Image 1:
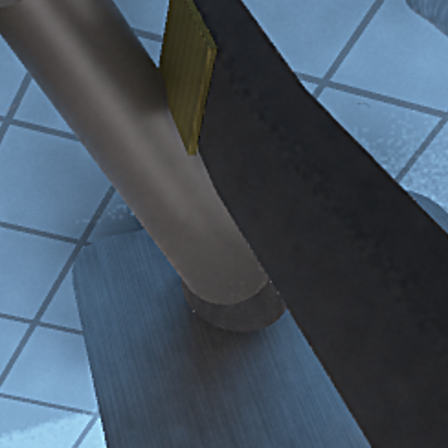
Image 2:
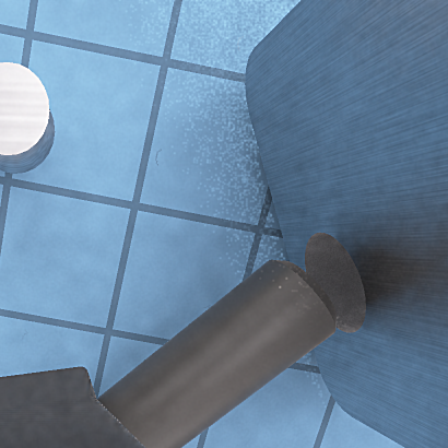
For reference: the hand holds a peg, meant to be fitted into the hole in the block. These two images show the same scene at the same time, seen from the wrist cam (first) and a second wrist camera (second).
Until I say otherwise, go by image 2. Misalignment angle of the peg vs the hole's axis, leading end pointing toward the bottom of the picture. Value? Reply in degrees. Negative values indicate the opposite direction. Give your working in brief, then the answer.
Leading end at (307, 291)
30 mm back along its center line: (192, 380)
If it were straight, that would be at (171, 343)
The difference has a component of 42.6 px toward the bottom of the picture
At about 4.57 px/mm, that's 42.6 / 4.57 = 9.3 mm
Its tail end leans asin(9.3 / 30) = 18° that way, so its leading end points toward the top of the picture
So: -18
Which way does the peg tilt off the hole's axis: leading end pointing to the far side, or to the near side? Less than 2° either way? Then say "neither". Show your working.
If it were straight, the peg would be seen about 68° from end-on
It's seen about 74° from end-on
Its tail end leans 74 - 68 = 6° to the far side, so its leading end points to the near side
So: near side
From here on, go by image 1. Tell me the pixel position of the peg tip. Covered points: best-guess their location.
(230, 264)
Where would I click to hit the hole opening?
(234, 284)
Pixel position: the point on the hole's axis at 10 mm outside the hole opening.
(230, 253)
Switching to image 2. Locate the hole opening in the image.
(332, 283)
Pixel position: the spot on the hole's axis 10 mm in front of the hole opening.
(285, 301)
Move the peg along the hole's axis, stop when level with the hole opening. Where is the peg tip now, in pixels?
(329, 282)
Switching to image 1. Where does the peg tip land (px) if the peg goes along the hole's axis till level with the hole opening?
(232, 278)
